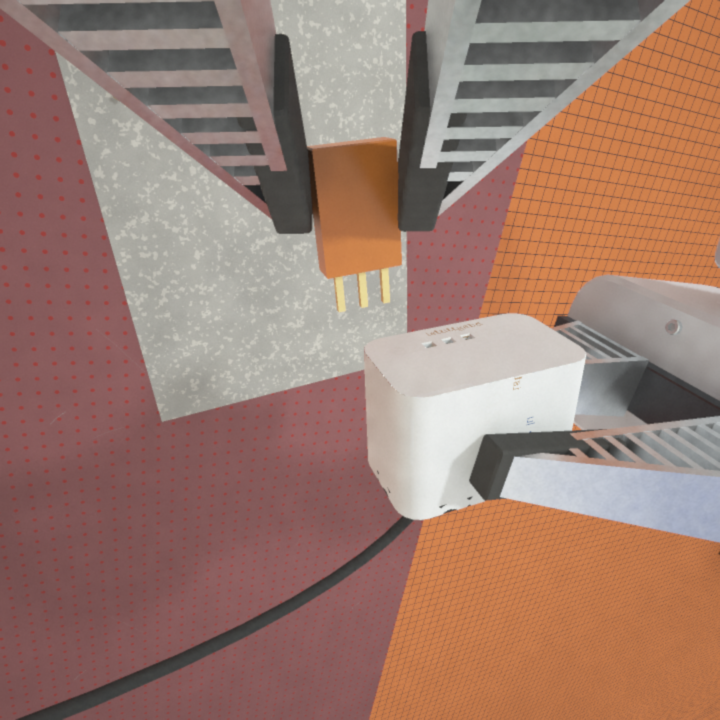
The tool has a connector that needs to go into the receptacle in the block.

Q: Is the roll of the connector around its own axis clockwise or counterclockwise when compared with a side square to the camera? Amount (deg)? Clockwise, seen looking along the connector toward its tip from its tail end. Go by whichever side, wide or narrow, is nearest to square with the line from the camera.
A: Counterclockwise, 17 degrees
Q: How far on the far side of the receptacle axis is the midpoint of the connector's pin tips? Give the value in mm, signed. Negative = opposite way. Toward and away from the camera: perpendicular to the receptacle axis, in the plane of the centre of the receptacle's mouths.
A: -7
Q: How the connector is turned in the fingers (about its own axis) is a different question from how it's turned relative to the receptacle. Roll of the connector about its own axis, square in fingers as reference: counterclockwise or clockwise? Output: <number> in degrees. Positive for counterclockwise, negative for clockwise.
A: 18
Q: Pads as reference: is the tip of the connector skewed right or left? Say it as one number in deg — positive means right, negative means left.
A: 4
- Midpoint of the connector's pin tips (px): (363, 306)
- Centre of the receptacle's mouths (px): (448, 340)
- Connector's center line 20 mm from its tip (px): (356, 212)
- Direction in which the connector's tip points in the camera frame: [0.08, 0.88, 0.47]
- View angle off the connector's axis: 68 degrees
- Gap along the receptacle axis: 12 mm
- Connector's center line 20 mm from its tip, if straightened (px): (360, 212)
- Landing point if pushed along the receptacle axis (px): (365, 354)
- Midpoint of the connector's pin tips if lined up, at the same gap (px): (450, 292)
